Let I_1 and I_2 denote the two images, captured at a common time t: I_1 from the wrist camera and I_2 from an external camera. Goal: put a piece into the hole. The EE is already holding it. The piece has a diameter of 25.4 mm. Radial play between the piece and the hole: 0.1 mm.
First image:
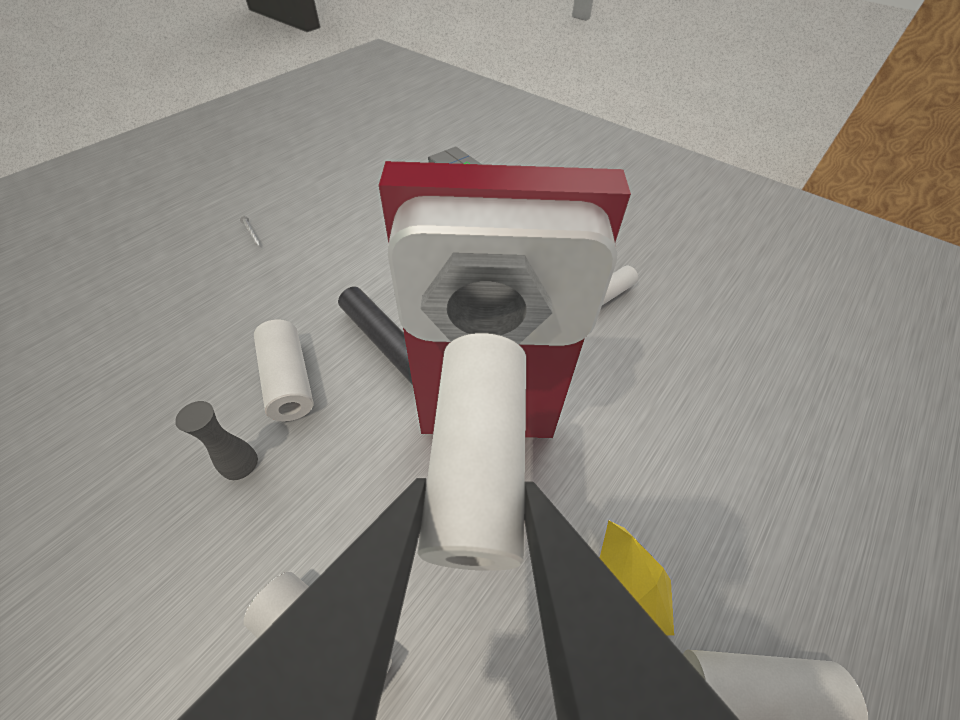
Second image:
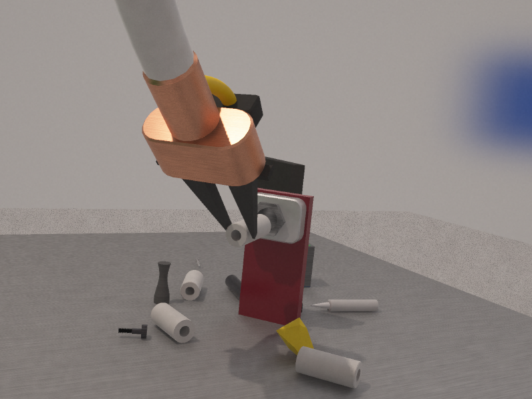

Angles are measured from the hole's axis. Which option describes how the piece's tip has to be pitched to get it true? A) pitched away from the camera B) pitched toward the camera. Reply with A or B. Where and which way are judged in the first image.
A

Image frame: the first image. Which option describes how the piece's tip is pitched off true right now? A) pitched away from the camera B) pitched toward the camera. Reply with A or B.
B

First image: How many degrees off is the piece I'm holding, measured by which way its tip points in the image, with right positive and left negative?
2°

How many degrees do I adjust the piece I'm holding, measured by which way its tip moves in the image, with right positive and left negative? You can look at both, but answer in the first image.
-2°

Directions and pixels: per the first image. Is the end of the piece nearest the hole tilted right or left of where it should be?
right

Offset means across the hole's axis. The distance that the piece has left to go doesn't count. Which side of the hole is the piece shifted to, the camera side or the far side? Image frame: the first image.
The far side, 5.0 mm.
